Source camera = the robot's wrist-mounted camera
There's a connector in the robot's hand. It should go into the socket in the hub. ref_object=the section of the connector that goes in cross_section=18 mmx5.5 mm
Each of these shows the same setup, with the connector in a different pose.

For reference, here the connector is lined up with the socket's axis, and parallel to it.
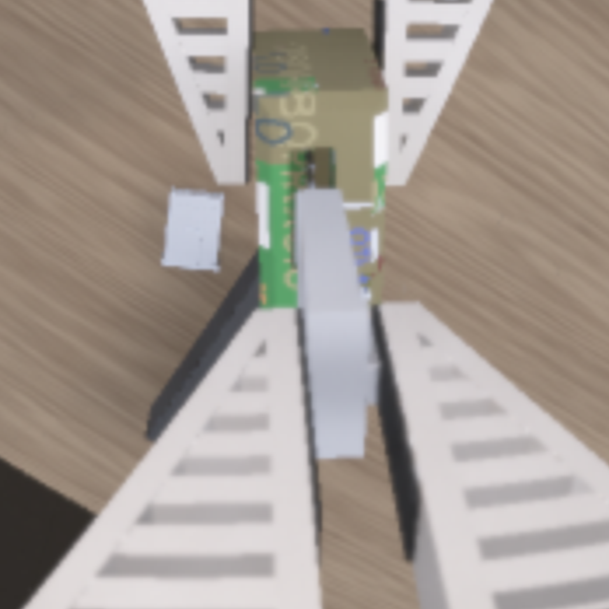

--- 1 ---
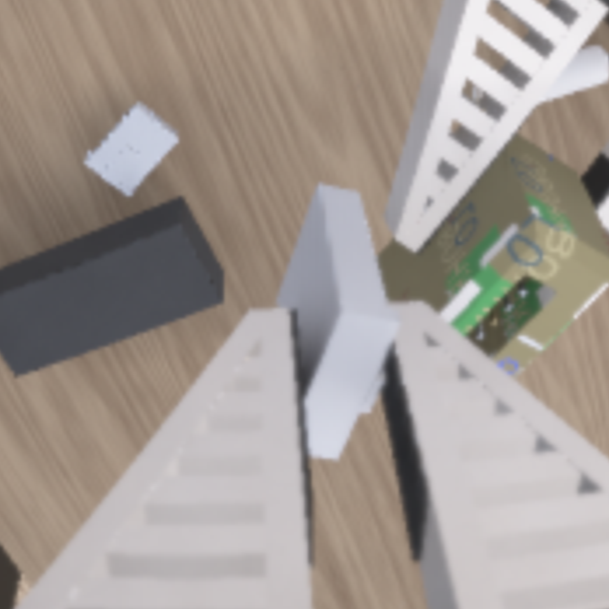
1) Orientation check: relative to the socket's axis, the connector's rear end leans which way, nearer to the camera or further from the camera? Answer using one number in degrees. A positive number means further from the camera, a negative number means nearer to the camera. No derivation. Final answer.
-2
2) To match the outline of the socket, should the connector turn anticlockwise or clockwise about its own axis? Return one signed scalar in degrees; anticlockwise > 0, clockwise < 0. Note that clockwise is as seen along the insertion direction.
-17
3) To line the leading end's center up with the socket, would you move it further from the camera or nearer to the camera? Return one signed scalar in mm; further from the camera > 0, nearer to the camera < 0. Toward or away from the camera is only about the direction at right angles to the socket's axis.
20.2

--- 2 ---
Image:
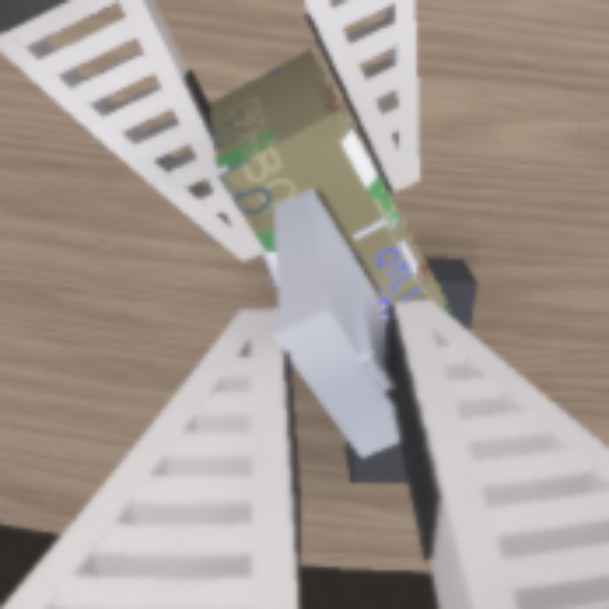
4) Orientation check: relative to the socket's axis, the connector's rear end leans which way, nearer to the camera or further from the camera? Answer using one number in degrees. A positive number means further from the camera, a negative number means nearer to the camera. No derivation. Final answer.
1
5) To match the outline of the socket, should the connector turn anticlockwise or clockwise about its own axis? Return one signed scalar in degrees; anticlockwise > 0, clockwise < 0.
-1
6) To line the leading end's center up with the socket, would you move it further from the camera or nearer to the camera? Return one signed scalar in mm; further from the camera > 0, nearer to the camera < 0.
2.6

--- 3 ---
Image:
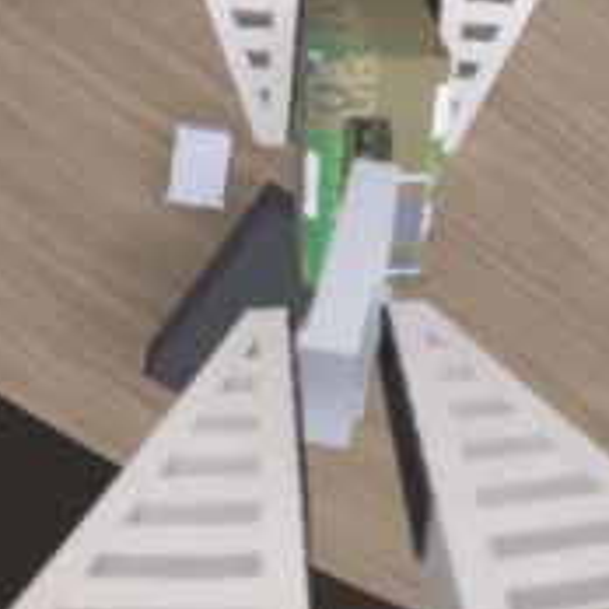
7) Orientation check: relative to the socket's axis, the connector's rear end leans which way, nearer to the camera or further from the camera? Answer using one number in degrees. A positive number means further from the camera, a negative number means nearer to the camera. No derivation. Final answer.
11
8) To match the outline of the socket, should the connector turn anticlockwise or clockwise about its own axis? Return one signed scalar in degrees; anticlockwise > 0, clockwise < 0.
0
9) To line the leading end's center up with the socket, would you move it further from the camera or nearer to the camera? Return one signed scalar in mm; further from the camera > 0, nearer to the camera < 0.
0.2

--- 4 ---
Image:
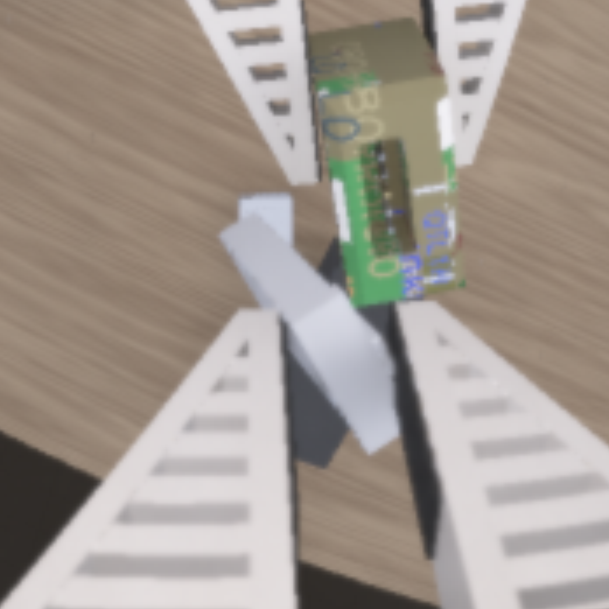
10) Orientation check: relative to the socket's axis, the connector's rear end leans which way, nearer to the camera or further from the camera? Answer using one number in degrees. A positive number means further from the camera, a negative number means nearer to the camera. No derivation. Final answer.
-6
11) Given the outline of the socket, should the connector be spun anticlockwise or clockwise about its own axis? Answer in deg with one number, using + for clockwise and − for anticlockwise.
16

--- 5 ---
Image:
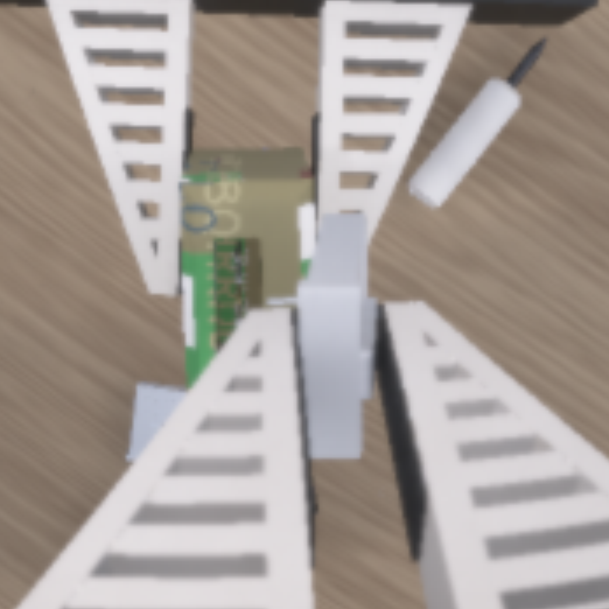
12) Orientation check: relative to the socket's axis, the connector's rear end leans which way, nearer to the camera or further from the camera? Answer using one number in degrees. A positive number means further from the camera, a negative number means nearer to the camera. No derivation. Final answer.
3
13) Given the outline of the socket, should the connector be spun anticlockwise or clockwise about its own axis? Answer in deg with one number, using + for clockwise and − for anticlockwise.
1
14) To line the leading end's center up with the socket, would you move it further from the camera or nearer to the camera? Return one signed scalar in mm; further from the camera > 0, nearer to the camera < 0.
2.8
